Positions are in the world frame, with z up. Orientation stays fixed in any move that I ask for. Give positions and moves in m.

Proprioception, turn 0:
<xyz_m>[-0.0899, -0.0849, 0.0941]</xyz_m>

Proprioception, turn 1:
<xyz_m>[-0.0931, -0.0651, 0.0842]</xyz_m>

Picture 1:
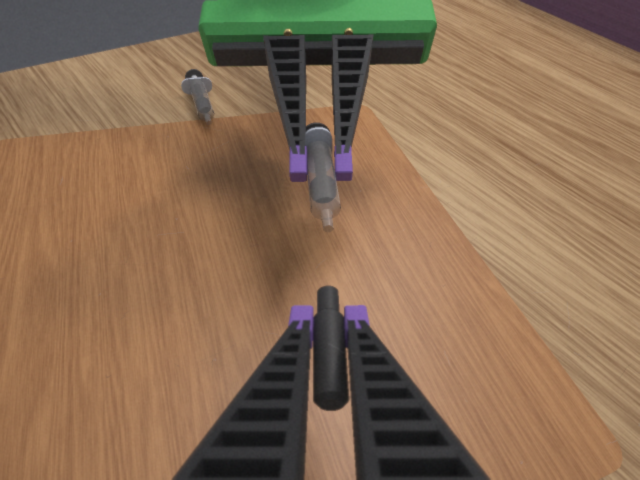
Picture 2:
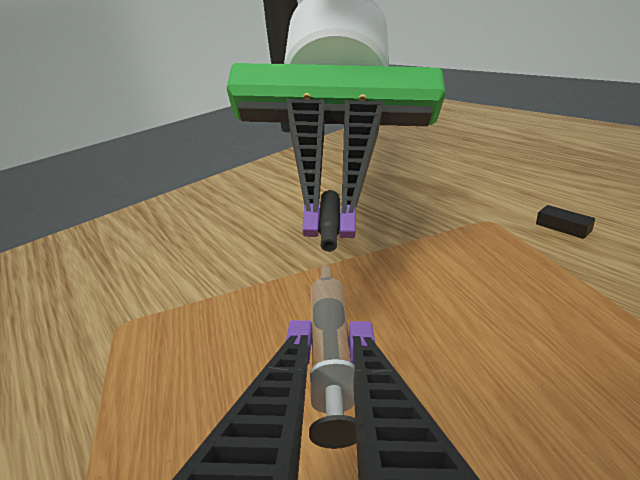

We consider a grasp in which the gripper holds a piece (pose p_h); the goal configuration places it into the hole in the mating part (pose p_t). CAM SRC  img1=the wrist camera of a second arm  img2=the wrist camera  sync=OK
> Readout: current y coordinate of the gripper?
-0.0651 m
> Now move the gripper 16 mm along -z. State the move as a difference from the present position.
[0.0000, 0.0000, -0.0160]
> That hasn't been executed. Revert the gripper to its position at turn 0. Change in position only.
[0.0032, -0.0198, 0.0099]
